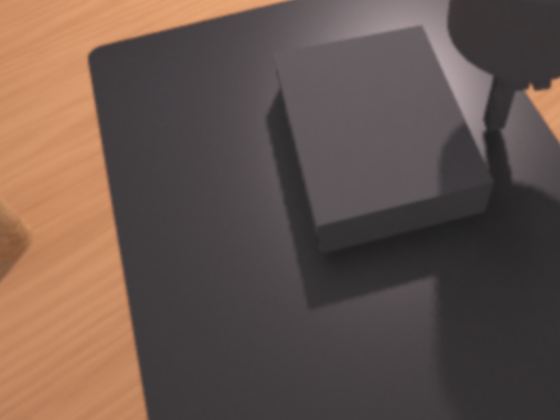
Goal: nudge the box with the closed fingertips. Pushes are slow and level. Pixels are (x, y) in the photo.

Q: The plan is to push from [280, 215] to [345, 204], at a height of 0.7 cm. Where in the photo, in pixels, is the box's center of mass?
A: [375, 130]

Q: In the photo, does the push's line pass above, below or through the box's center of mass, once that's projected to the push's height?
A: Below it

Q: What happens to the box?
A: It slides, and turns counterclockwise by about 15° (seen from above).
